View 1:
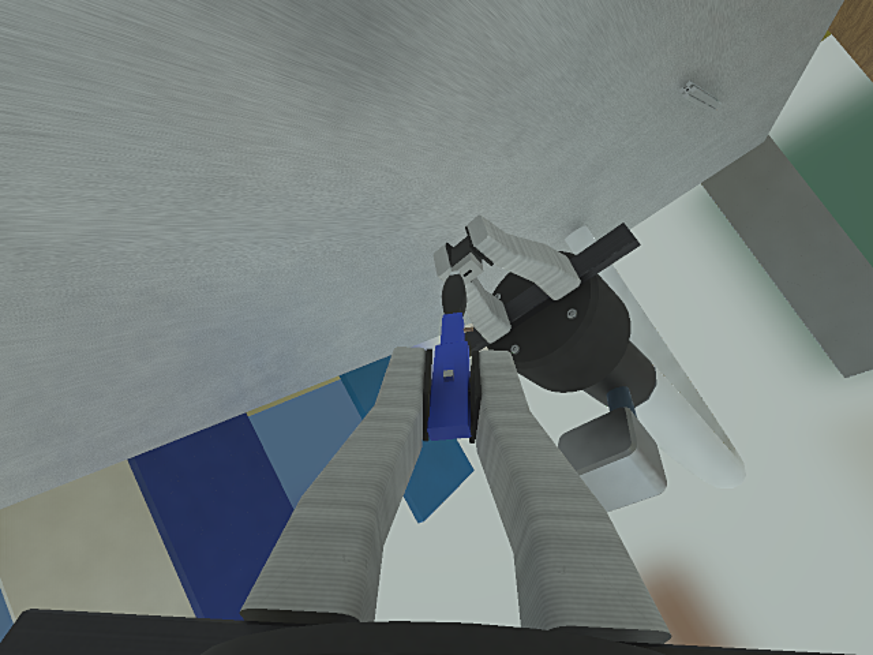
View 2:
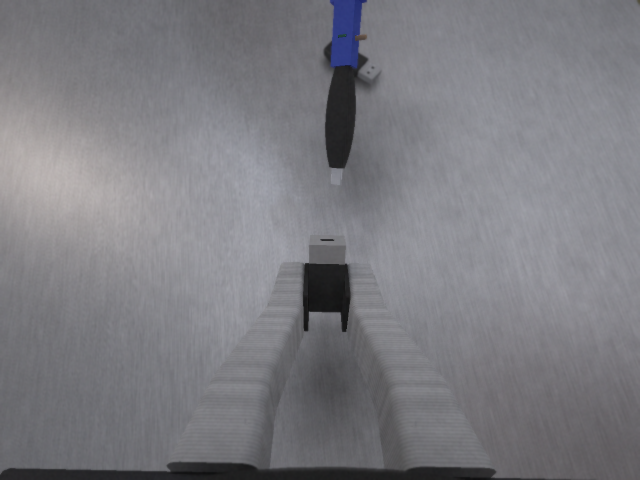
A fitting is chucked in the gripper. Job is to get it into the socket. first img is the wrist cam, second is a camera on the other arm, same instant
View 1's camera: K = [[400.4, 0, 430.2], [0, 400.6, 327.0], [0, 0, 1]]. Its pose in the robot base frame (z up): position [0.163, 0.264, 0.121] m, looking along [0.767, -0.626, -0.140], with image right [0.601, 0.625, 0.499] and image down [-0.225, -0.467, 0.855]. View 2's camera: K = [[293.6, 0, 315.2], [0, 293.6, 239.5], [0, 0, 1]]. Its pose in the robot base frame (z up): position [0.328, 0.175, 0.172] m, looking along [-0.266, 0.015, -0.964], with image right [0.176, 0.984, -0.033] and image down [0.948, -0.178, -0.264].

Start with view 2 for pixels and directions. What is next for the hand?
Swing the fitting's rear end 4.0 degrees closer to the camera, pivoting on its tip. Turn it 31.7 degrees counterclockwise, as seen from its rear end. Shift the fitting 2.0 mm left and 10.6 mm closer to the camera. Then guide it straight in.

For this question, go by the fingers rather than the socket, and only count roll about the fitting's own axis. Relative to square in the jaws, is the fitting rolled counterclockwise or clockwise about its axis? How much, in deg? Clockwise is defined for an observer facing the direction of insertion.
Hard to tell from this view: probably between 17.0 degrees clockwise and 23.0 degrees counterclockwise. I'd look again from closer, or from another side.

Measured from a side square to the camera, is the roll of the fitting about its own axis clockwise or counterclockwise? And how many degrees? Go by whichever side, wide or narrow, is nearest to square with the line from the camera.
Can't tell exactly from this view: somewhere between 57.0 degrees clockwise and 17.0 degrees clockwise. A closer look or another angle would help.

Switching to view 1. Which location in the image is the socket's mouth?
(467, 273)

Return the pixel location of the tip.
(455, 271)

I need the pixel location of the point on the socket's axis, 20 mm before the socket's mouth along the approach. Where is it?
(469, 300)

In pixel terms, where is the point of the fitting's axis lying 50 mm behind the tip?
(452, 354)

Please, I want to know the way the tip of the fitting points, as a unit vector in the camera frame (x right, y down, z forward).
[0.07, -0.57, 0.82]

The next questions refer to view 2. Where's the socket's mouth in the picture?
(327, 239)

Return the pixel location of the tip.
(335, 184)

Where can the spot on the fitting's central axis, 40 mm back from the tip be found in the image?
(346, 35)

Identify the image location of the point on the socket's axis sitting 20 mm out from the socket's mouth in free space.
(329, 173)

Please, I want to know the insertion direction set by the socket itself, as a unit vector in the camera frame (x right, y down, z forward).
[-0.02, 0.92, 0.39]

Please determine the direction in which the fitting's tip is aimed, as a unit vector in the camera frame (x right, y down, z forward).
[-0.05, 0.94, 0.33]

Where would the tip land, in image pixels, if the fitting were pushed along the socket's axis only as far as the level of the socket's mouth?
(334, 227)

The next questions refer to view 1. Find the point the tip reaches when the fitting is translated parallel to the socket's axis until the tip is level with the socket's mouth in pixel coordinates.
(455, 253)

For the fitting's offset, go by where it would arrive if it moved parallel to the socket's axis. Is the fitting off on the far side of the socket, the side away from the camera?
No

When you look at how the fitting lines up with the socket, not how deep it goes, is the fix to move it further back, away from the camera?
Yes
